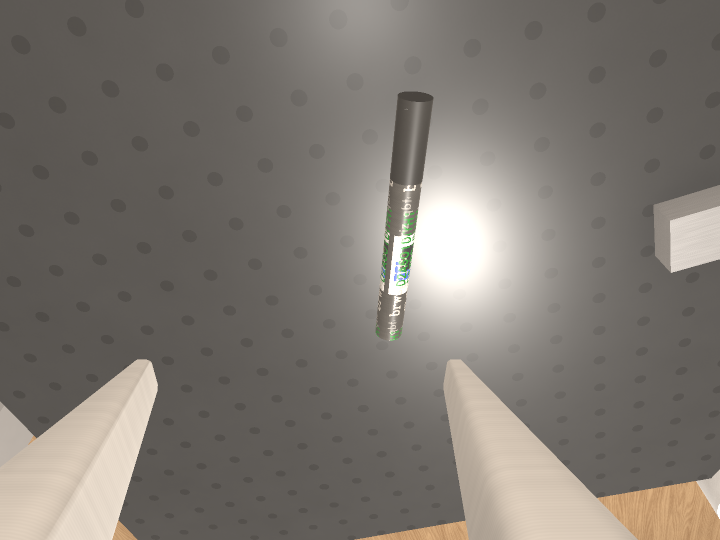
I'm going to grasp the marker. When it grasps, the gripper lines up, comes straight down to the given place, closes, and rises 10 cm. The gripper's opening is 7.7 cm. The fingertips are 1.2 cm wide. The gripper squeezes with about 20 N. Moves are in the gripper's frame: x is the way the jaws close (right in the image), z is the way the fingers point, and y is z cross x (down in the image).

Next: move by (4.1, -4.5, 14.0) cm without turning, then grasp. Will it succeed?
No

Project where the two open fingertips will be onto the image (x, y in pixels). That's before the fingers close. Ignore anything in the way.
(324, 66) and (497, 70)

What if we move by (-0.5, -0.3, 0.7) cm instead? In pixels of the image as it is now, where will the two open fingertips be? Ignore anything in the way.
(141, 345) and (424, 346)

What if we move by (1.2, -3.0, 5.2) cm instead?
(224, 184) and (466, 187)

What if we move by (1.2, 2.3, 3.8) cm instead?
(233, 342) and (452, 342)
